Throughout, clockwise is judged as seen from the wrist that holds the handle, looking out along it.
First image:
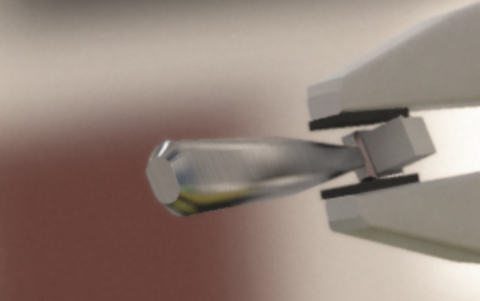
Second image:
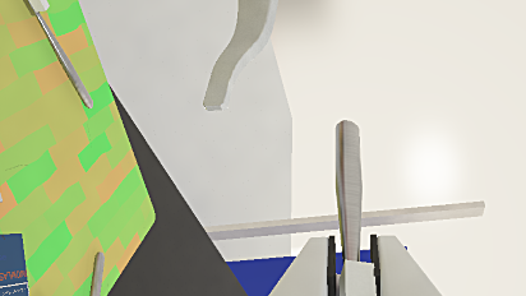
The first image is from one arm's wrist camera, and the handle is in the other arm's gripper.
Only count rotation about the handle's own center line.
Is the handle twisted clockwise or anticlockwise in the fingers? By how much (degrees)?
13.2° clockwise
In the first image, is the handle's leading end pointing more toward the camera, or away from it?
toward
